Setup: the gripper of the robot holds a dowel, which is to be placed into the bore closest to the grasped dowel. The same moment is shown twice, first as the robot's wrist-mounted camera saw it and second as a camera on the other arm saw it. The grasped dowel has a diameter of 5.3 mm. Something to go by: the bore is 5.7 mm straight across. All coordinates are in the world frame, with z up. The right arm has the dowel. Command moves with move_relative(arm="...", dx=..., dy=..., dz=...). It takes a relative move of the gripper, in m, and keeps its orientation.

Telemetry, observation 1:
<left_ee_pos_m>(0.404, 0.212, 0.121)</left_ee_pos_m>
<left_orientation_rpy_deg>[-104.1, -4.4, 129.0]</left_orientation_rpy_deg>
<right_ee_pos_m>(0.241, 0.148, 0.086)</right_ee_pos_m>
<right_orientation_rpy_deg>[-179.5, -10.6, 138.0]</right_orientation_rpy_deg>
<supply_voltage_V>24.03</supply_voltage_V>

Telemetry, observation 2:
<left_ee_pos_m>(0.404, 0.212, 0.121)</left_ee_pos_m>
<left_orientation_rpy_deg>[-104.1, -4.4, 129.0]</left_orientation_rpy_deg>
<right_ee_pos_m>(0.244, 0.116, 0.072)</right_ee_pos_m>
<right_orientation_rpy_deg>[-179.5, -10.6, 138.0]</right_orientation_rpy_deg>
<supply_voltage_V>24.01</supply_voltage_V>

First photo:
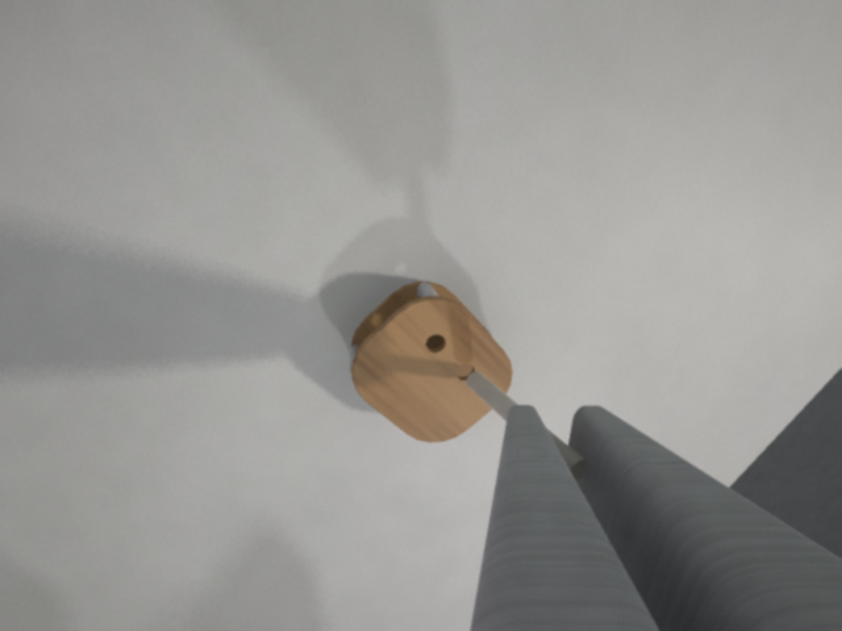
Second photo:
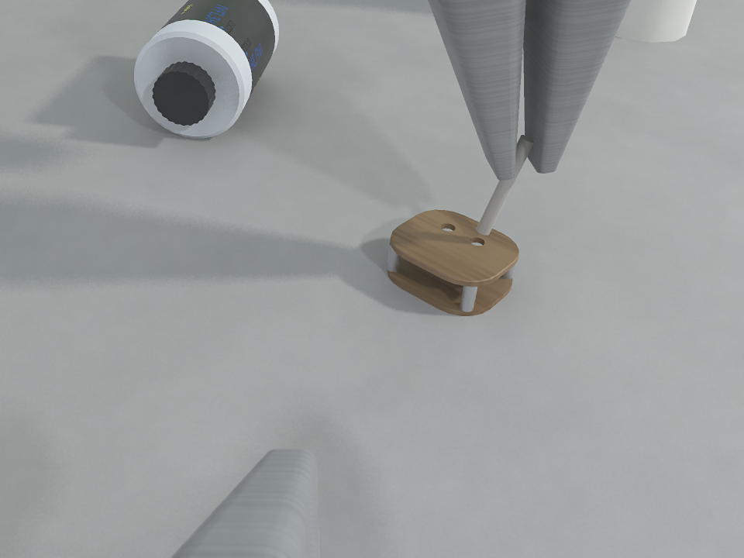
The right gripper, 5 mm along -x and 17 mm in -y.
move_relative(arm="right", dx=-0.005, dy=-0.017, dz=0.000)
